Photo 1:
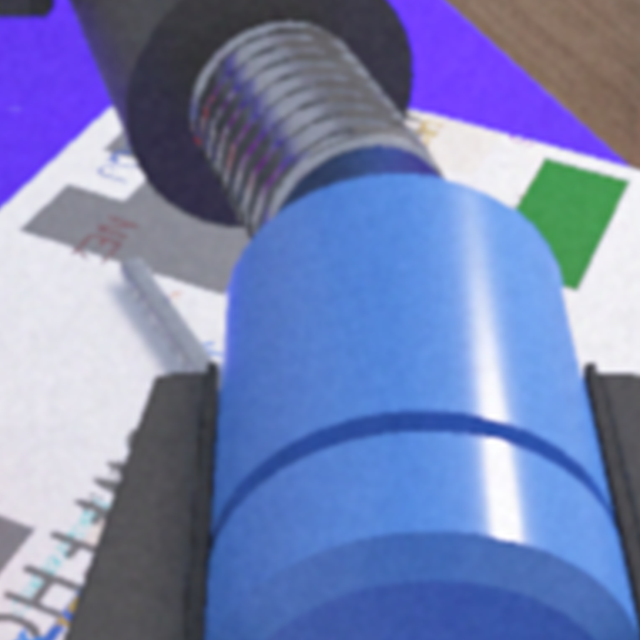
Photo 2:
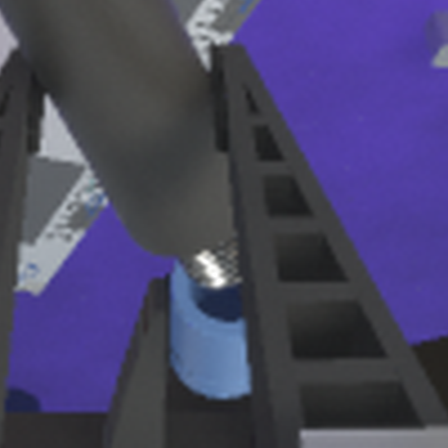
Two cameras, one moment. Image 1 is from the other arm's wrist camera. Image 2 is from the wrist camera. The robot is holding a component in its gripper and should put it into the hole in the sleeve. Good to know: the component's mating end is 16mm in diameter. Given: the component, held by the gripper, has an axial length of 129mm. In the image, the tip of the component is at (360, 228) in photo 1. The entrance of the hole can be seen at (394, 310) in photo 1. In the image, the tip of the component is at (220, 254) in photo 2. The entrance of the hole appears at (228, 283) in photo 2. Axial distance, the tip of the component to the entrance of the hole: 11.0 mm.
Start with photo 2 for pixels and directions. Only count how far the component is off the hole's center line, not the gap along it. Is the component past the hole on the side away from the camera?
Yes
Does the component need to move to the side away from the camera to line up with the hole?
No
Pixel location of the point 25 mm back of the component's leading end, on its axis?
(183, 185)
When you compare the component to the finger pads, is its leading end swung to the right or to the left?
right
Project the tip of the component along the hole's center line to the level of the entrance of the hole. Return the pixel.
(218, 279)
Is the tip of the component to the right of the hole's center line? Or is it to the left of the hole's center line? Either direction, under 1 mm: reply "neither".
left
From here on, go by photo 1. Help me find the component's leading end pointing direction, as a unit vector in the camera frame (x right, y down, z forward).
[0.34, 0.48, -0.81]
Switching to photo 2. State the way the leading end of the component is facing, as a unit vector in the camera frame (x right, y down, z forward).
[0.33, 0.64, 0.70]
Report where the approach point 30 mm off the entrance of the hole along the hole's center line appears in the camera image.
(237, 209)
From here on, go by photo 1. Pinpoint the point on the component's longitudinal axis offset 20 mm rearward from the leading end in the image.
(281, 109)
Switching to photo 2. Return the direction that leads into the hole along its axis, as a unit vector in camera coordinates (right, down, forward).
[0.01, 0.63, 0.78]
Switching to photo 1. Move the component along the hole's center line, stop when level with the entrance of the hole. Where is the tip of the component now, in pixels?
(365, 320)
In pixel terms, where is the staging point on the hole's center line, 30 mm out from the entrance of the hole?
(377, 89)
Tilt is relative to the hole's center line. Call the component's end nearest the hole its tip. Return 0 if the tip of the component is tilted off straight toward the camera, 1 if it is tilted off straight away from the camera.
0
